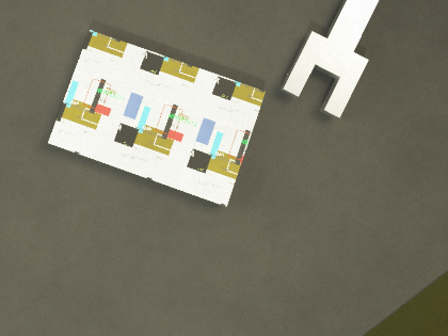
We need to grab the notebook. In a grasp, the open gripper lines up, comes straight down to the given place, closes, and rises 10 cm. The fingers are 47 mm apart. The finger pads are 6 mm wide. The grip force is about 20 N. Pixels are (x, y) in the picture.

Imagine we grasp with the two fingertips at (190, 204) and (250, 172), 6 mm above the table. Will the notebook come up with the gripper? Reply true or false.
false
